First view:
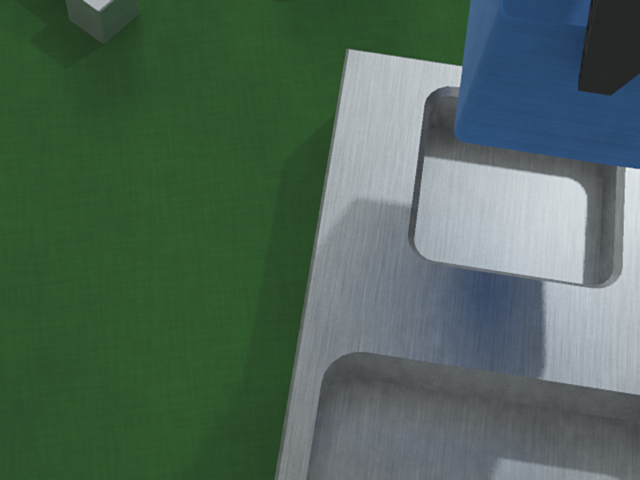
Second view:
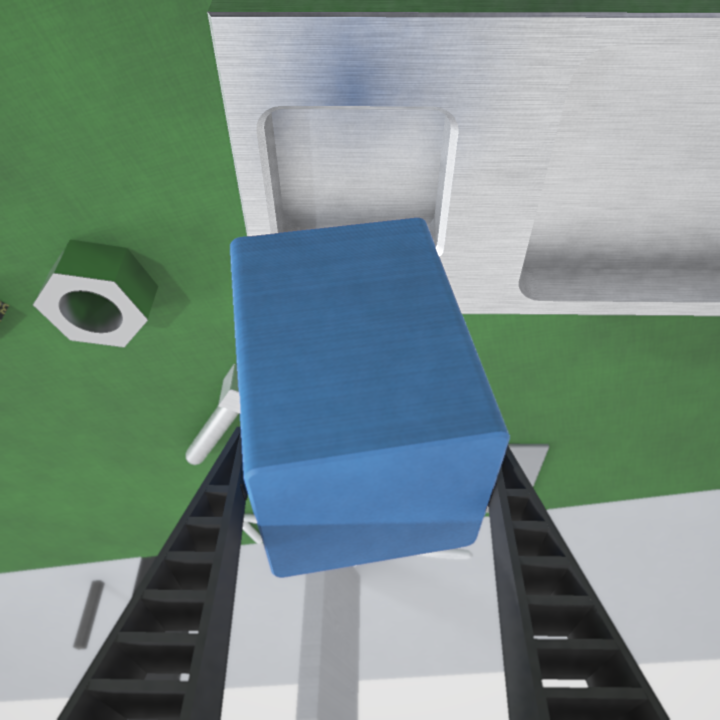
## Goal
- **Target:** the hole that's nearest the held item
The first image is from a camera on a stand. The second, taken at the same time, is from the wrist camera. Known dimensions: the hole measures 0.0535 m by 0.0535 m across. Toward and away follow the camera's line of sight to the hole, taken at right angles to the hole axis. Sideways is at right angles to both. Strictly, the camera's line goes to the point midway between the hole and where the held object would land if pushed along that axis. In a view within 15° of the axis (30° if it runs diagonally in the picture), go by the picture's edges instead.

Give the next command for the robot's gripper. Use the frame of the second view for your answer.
Swing the held item's rear end 11° left, pivoting on its leading end. Move the held item 5.6 mm right. Then push it straight in.
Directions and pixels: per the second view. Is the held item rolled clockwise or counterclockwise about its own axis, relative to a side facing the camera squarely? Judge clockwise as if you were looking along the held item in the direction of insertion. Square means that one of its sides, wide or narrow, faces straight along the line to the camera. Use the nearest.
clockwise
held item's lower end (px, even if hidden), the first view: [559, 67]
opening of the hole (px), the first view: [520, 183]
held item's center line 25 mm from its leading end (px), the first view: [584, 19]
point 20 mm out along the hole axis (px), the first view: [535, 143]
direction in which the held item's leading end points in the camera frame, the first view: [-0.03, 0.30, 0.95]
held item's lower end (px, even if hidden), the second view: [333, 297]
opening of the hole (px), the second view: [357, 194]
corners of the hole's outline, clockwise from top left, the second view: [260, 112], [453, 113], [436, 261], [280, 259]
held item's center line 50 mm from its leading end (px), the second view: [366, 459]
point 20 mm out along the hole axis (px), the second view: [356, 235]
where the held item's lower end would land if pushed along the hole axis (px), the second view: [339, 194]
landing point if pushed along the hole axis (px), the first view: [522, 165]
